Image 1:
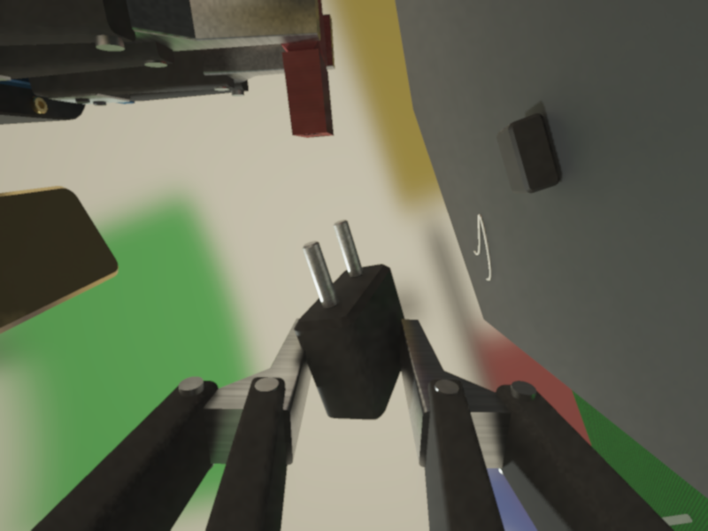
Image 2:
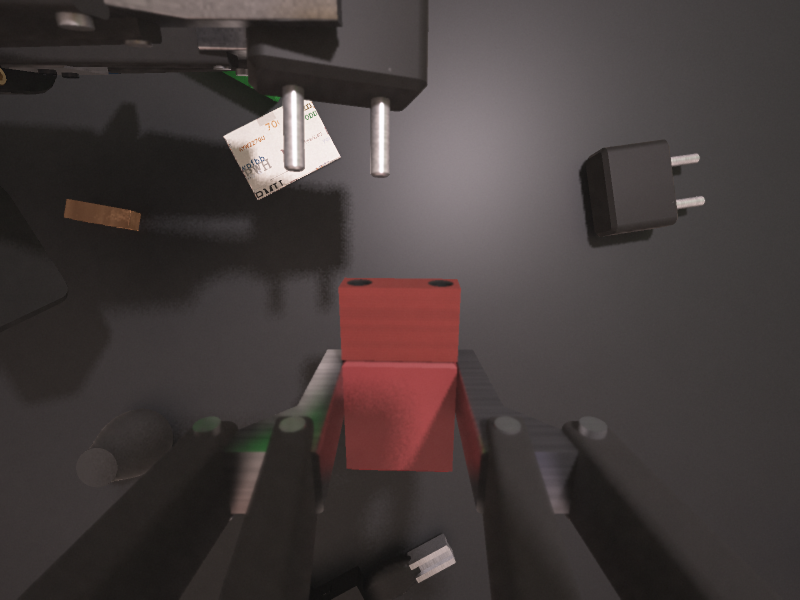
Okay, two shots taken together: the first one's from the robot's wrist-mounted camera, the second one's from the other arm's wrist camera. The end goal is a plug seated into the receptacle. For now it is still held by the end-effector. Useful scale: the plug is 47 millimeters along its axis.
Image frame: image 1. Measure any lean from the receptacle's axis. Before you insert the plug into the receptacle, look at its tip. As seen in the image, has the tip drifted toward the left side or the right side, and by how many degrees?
The left side, 12 degrees
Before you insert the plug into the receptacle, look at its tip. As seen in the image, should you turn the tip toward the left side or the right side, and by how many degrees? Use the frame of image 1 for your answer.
The right side, 12 degrees
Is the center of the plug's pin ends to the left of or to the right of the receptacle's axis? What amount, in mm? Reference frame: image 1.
right, 0.1 mm
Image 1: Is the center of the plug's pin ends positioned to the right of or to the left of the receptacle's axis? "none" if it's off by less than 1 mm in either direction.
none
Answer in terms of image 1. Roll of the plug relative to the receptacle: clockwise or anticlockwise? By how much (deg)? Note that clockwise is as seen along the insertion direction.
anticlockwise, 21°
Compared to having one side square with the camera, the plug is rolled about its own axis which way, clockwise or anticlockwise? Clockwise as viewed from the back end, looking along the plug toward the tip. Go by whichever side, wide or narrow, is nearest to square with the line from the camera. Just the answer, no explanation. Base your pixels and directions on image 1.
anticlockwise
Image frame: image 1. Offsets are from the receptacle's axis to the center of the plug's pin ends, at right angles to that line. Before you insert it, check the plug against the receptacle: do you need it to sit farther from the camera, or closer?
Farther
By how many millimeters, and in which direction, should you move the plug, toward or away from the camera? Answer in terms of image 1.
13.7 mm away from the camera
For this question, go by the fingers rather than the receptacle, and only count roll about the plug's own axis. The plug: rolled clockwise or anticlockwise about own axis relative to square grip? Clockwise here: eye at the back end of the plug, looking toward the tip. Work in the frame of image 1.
anticlockwise
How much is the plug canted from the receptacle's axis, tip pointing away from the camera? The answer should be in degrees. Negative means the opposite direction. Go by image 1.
1
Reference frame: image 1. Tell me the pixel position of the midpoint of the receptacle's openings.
(315, 135)
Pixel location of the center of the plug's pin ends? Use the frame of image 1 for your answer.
(326, 231)
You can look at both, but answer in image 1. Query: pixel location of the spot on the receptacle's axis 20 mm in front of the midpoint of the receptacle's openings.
(323, 207)
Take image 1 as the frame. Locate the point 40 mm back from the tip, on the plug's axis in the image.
(368, 358)
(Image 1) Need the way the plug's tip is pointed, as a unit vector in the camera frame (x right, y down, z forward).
[-0.29, -0.91, -0.29]
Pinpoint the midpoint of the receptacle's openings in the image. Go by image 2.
(400, 282)
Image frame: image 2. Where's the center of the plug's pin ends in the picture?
(338, 173)
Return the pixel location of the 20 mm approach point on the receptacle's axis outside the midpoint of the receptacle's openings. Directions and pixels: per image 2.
(400, 195)
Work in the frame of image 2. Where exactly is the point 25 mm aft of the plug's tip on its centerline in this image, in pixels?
(338, 54)
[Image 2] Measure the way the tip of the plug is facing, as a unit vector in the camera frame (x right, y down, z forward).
[-0.01, 1.00, 0.10]
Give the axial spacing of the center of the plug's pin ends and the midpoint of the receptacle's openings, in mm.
24.5 mm
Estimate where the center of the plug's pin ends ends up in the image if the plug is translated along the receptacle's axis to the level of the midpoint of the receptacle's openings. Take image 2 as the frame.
(343, 280)
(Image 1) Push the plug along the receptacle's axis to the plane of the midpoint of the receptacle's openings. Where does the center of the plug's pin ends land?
(315, 133)
